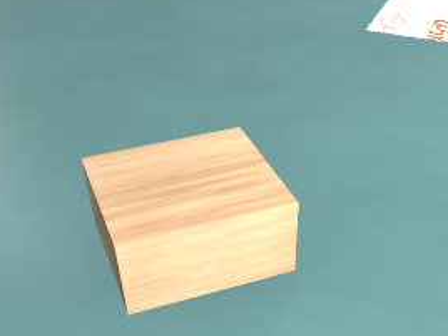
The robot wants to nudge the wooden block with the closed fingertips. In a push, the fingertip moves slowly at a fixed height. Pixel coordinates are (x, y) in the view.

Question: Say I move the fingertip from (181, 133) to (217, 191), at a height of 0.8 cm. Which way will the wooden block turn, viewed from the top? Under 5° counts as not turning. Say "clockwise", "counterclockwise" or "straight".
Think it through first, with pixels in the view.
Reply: In the view, it goes mostly down.
The center of mass is at (187, 214). Projected to the push's height, it's at (189, 227).
The push's line passes right of the center of mass.
Pushing down, right of the center of mass, turns it clockwise.
Answer: clockwise
